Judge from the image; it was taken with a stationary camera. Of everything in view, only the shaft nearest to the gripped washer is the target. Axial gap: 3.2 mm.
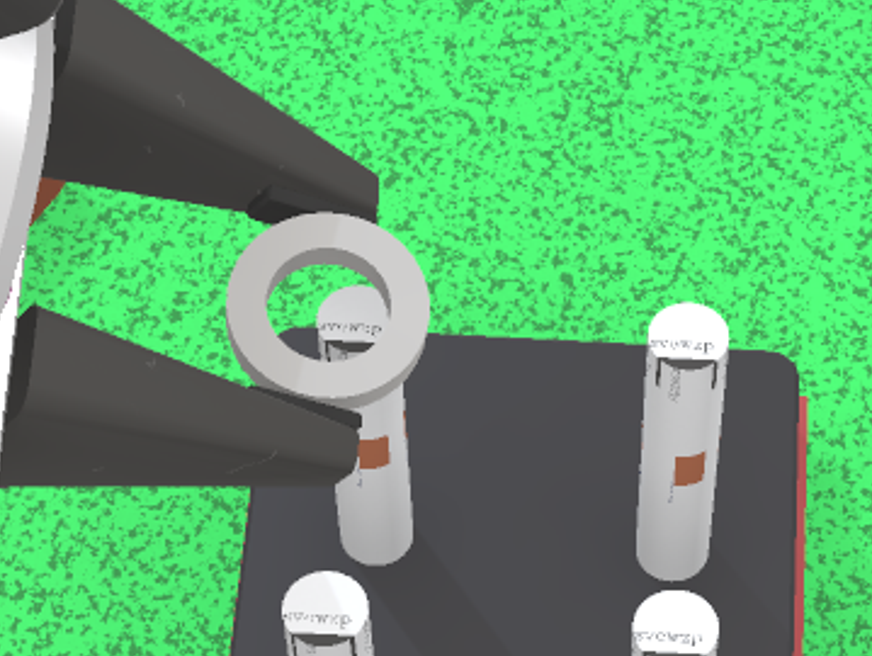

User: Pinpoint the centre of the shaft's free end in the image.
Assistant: (357, 318)
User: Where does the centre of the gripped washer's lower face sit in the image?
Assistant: (326, 320)
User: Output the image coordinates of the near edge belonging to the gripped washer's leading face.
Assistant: (333, 412)
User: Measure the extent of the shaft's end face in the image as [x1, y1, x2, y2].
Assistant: [316, 285, 397, 352]
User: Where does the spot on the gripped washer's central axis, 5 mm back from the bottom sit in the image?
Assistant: (328, 304)
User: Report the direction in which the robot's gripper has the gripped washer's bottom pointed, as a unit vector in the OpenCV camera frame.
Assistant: [-0.13, 0.35, 0.93]
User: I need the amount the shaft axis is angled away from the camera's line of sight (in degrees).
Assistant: 34.6
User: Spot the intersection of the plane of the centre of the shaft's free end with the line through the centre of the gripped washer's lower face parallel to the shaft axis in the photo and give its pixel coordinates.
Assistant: (328, 333)
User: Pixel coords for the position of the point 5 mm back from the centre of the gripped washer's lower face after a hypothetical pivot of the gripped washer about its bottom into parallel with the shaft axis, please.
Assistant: (324, 299)
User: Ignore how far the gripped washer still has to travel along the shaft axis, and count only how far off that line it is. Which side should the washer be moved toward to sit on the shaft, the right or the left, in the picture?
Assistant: right
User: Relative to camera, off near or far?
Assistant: Near
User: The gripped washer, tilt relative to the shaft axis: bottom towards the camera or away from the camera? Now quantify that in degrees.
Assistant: 10.4° away
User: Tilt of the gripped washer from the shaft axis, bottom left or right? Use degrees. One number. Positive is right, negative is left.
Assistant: -5.5
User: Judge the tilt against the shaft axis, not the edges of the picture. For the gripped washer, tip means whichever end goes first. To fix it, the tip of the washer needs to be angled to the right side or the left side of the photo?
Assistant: It needs to be angled to the right side.
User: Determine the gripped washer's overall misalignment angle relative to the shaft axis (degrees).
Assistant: 11.7
